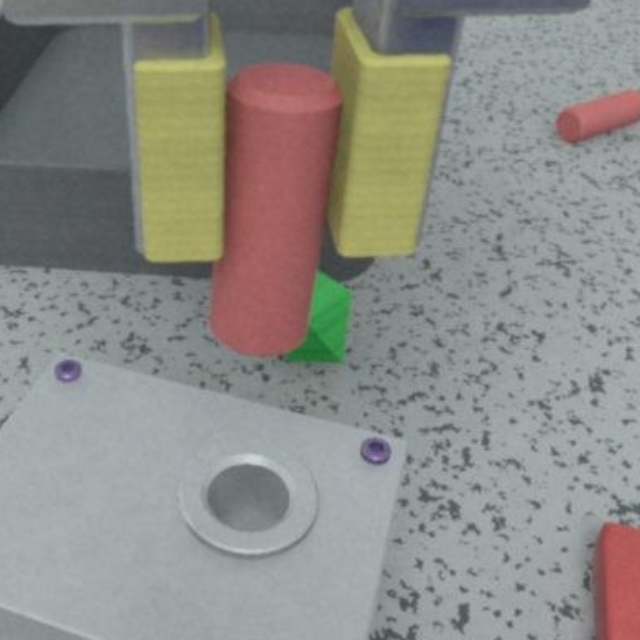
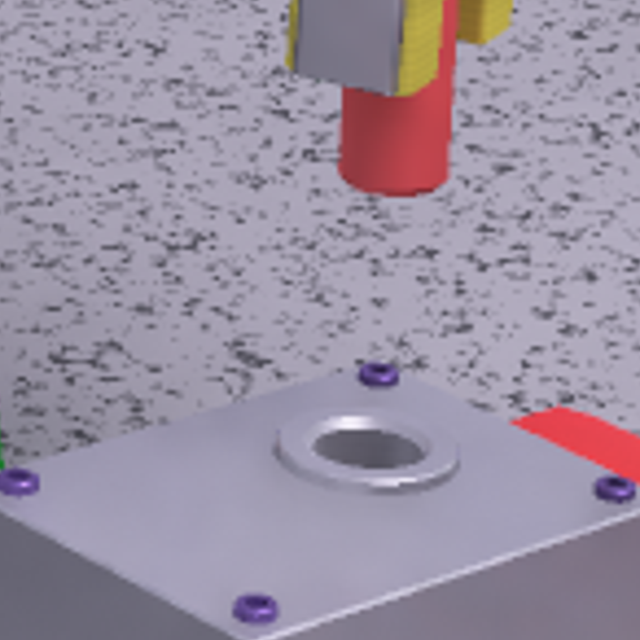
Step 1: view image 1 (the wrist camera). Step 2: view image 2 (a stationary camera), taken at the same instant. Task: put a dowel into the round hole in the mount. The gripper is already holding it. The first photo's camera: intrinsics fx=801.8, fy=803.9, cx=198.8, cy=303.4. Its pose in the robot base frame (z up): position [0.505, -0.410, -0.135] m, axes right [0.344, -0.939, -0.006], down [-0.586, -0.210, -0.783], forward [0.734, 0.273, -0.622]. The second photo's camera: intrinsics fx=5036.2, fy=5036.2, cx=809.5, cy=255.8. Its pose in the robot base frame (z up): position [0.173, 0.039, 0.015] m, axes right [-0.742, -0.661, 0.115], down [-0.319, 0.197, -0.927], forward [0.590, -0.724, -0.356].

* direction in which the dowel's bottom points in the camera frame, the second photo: [-0.08, 0.96, 0.29]
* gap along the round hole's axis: 0.0355 m
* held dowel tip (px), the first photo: (257, 332)
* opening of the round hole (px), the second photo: (368, 442)
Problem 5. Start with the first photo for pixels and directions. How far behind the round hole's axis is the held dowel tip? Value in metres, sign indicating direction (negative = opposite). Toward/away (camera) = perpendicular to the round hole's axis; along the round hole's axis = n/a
0.0000
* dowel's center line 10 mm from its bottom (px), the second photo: (396, 107)
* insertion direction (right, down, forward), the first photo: [0.01, 0.78, 0.62]
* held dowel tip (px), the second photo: (392, 184)
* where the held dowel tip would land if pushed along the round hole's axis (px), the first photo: (249, 491)
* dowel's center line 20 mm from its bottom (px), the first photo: (271, 207)
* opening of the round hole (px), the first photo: (248, 491)
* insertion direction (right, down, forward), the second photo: [-0.11, 0.93, 0.36]
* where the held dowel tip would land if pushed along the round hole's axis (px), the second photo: (369, 442)
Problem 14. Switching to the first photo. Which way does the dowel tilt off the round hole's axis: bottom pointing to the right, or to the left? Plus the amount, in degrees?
3° left
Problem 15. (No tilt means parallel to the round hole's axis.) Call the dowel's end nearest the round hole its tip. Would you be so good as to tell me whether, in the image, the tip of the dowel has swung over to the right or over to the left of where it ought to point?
It has swung 3° over to the left.
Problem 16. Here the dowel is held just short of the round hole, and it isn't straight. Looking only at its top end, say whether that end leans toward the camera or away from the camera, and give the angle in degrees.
Away from the camera, 4°
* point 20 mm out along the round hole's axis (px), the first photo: (252, 408)
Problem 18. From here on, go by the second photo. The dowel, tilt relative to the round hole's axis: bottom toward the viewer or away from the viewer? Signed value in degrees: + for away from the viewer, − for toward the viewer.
-4
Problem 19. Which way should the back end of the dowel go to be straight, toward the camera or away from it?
Toward the camera, by 4°.
